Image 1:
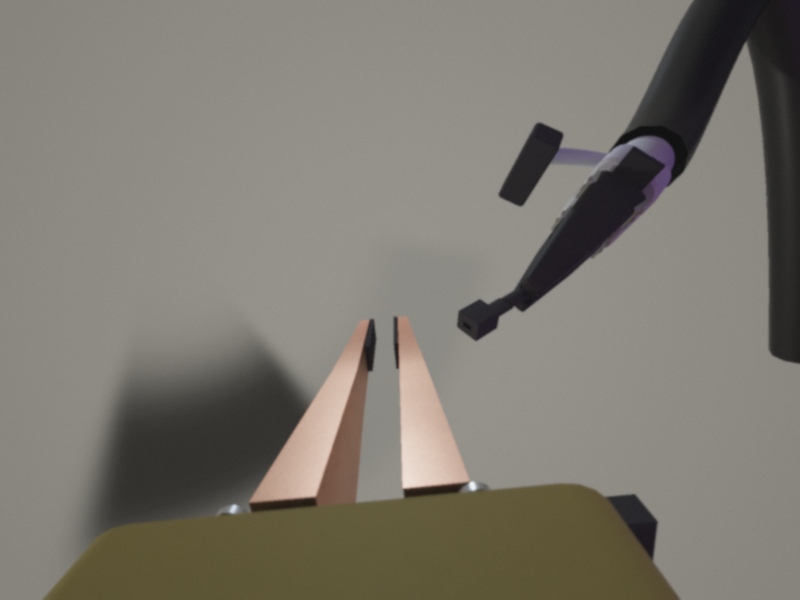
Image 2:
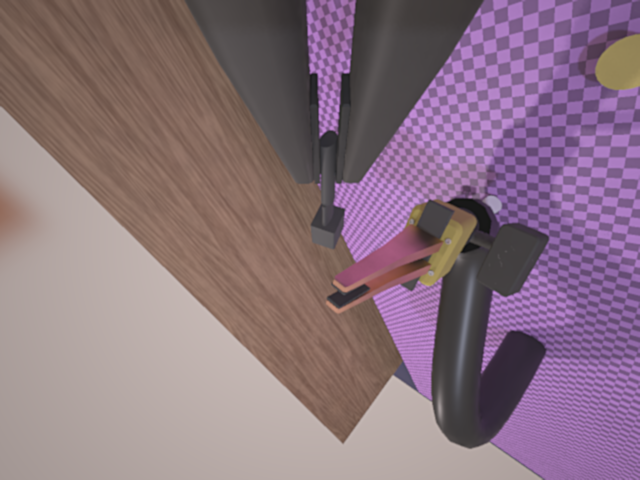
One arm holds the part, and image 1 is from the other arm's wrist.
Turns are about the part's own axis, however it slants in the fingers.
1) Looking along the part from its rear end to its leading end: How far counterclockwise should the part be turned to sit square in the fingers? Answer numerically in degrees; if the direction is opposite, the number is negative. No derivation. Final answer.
22.2
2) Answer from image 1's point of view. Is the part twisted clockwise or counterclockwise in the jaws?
counterclockwise
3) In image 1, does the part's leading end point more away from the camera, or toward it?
toward
